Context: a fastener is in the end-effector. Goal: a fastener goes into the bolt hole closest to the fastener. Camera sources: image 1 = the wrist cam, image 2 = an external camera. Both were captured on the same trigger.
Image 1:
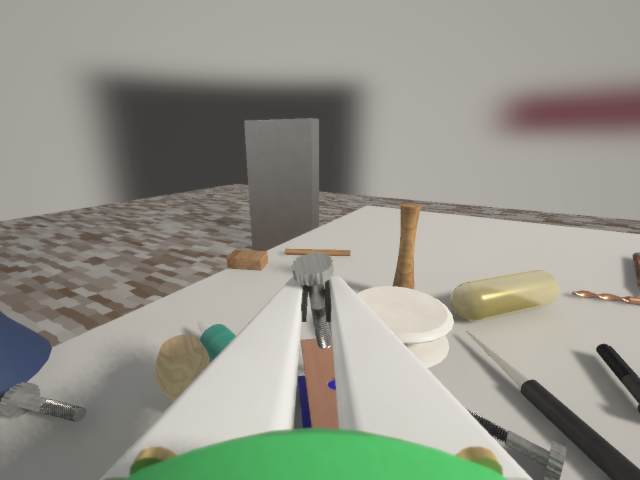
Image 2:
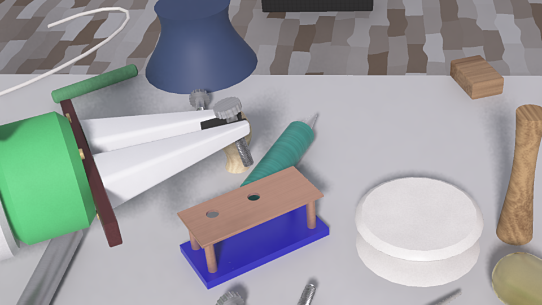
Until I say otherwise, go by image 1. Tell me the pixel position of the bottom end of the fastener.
(324,343)
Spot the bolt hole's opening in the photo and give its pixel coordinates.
(335,383)
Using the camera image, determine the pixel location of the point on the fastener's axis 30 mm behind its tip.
(314,281)
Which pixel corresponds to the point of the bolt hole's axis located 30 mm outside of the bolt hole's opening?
(337,319)
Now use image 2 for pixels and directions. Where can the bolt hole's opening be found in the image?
(253,196)
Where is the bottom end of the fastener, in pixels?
(248,164)
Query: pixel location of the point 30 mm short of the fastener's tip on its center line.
(231,117)
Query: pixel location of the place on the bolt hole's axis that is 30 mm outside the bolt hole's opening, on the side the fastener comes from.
(248,151)
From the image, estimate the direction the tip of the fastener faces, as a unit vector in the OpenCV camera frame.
[0.29, 0.81, 0.52]
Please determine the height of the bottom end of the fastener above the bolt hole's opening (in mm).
18.5 mm
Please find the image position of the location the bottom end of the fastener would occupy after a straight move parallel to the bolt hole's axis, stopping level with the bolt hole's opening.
(252,191)
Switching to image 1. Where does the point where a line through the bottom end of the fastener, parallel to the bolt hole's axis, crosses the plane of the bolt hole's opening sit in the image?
(324,382)
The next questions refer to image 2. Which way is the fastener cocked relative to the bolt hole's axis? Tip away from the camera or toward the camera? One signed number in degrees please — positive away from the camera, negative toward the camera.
-3.9
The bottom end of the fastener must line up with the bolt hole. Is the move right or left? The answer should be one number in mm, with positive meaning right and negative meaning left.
0.6
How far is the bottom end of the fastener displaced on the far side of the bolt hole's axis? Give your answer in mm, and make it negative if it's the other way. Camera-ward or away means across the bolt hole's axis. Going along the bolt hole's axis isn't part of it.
4.7
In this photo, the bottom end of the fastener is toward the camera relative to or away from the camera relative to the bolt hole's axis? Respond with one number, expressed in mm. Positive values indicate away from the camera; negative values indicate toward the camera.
4.7
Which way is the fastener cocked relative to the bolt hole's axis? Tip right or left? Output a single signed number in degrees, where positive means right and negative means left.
12.0
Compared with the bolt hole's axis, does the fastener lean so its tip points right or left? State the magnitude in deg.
Right, 12.0 degrees
